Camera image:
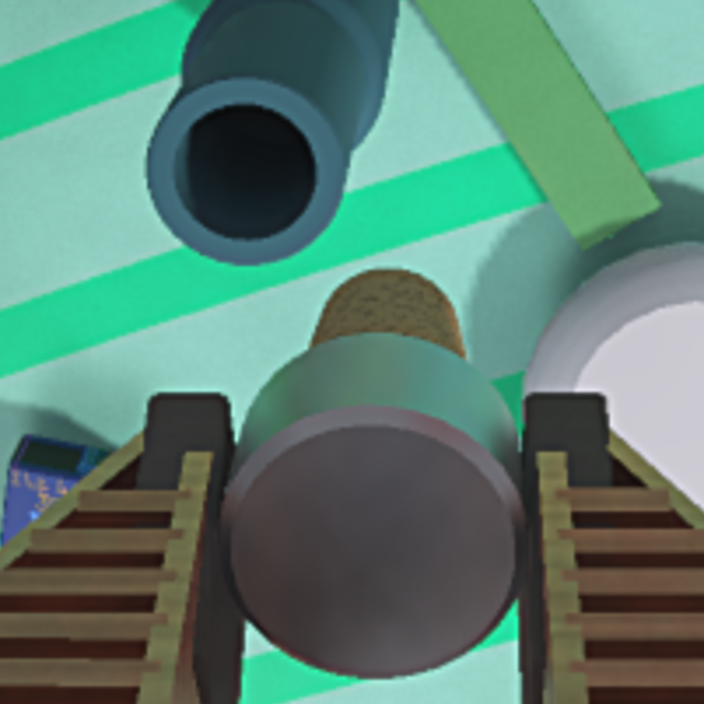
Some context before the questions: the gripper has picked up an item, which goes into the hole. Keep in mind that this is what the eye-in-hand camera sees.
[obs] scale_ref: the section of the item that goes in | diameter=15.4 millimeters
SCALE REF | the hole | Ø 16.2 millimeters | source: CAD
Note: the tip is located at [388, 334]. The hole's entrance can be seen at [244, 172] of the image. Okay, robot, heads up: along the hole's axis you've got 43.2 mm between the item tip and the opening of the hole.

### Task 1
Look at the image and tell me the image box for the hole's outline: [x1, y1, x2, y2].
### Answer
[173, 103, 316, 240]

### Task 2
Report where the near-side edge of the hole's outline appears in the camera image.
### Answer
[260, 105]

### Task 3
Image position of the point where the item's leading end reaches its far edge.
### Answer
[371, 397]

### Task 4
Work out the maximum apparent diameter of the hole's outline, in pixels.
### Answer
144

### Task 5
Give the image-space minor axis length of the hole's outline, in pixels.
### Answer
136

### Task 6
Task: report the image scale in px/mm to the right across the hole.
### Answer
8.9

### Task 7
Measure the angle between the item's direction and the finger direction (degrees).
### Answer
24

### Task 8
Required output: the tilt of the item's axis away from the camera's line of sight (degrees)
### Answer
22

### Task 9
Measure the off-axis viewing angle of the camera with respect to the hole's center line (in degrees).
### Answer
18

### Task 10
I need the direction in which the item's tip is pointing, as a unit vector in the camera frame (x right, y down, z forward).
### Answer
[0.00, -0.49, 0.87]

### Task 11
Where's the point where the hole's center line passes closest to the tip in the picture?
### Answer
[189, 314]

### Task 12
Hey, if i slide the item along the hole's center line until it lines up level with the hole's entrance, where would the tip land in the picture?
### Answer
[403, 188]

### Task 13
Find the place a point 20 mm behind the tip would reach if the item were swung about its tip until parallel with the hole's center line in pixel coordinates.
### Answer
[378, 429]

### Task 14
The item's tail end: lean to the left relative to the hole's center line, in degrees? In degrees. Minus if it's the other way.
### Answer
0

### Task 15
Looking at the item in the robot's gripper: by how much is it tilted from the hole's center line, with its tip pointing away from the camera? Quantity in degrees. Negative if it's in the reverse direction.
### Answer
1

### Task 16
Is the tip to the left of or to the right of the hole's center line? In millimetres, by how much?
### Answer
17.7 mm right

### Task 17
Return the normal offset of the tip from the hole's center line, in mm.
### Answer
17.9
